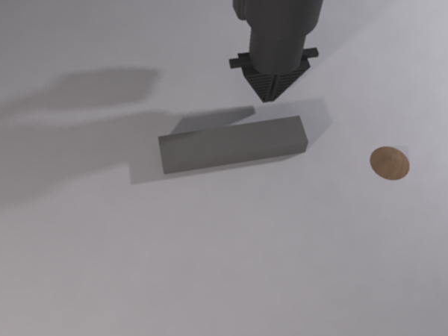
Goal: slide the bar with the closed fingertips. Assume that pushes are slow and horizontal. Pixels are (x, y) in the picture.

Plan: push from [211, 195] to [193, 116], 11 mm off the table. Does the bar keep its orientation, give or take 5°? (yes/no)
no
